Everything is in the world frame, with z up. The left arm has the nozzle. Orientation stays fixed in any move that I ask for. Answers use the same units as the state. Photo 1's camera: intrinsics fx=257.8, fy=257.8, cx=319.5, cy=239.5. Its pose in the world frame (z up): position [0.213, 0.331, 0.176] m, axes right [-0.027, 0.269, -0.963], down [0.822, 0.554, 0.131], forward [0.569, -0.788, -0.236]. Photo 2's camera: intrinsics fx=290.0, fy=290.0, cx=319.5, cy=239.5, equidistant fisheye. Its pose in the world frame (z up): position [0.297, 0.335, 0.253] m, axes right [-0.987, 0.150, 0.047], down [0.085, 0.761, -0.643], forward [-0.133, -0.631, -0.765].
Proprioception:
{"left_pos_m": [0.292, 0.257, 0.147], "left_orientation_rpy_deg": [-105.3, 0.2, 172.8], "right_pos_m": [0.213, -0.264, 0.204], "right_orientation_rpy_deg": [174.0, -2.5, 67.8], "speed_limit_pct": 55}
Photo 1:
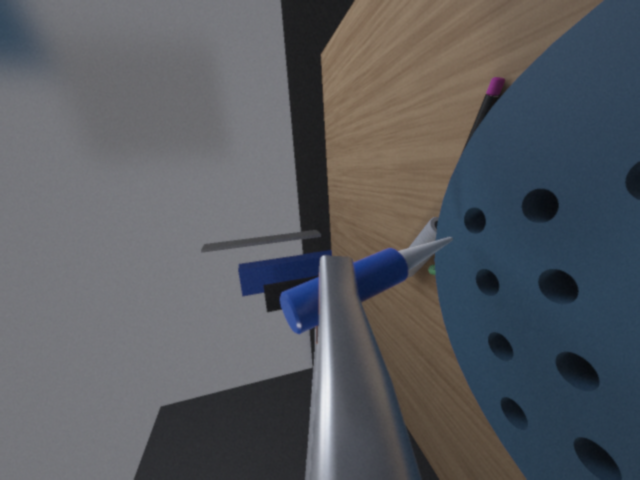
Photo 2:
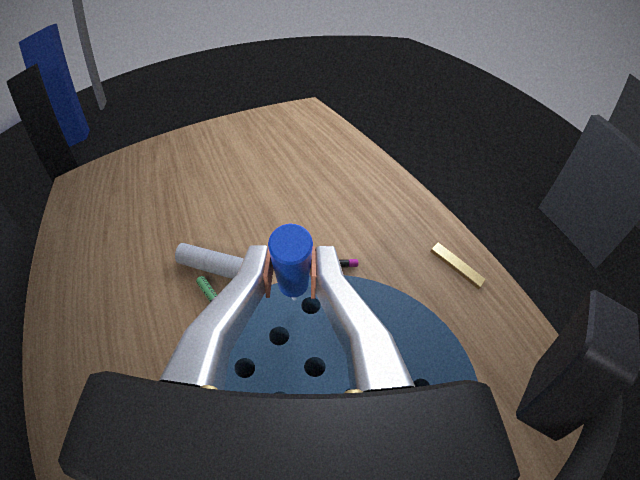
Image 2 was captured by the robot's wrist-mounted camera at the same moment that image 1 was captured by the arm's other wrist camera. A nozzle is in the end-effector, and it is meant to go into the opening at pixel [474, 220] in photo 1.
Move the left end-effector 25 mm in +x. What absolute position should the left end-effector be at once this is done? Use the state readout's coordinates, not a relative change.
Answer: [0.317, 0.257, 0.147]
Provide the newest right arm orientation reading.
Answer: [174.0, -2.5, 67.8]
